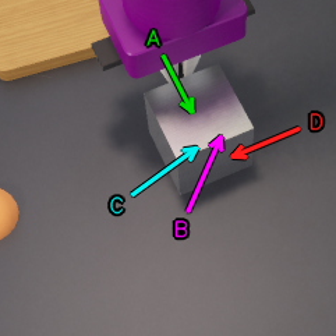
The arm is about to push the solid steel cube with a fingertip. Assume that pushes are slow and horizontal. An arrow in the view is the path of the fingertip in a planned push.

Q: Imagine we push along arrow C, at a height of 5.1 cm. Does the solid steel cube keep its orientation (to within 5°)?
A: No
